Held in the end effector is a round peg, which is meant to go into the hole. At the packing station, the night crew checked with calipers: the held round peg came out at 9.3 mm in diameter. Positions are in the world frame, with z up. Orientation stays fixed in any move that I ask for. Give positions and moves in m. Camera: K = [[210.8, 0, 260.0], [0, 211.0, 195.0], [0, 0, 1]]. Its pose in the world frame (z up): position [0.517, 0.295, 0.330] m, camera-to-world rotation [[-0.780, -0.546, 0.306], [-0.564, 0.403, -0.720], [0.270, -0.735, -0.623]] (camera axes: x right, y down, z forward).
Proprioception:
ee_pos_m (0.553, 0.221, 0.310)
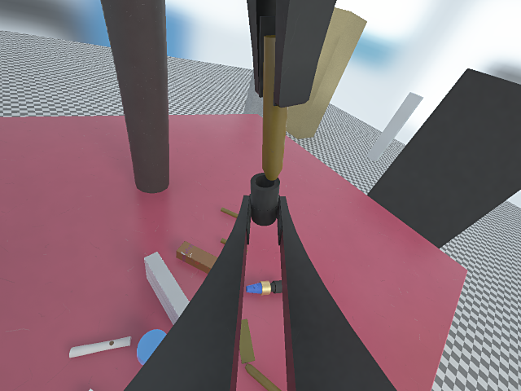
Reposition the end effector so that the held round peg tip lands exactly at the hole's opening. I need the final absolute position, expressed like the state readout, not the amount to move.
(0.554, 0.224, 0.308)
